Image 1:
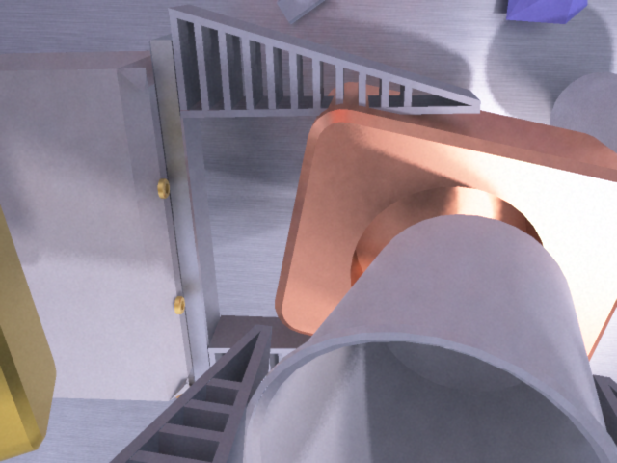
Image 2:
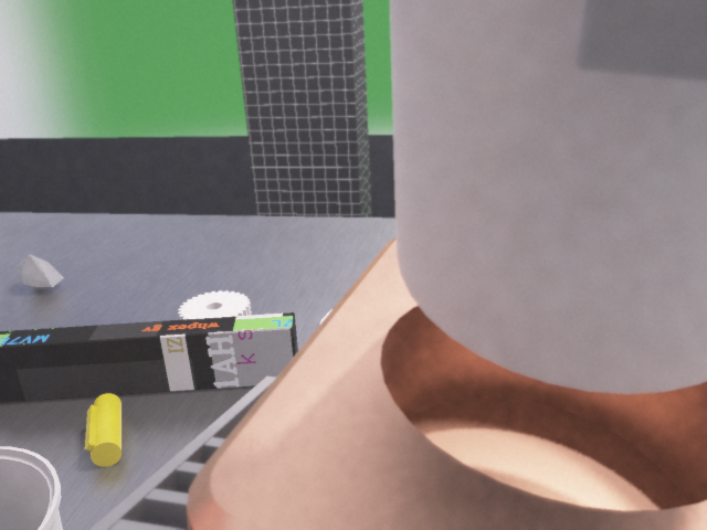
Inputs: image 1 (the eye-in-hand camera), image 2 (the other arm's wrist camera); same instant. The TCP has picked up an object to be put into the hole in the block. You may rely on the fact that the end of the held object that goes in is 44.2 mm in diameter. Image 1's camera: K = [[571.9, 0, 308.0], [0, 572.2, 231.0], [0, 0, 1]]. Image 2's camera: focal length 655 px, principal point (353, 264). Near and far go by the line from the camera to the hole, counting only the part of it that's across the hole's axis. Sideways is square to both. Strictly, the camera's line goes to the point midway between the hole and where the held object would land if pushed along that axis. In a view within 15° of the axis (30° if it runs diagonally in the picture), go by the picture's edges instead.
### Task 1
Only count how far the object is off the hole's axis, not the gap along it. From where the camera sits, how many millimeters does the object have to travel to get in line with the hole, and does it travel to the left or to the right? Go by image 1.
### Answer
2.4 mm, to the left
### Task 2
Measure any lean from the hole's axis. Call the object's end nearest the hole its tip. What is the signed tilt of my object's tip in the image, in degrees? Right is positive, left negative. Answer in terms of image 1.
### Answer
13°
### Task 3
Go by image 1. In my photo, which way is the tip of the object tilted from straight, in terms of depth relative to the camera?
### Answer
Away from the camera
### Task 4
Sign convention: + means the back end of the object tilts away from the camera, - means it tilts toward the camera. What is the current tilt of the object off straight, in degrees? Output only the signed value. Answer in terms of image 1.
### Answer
-5
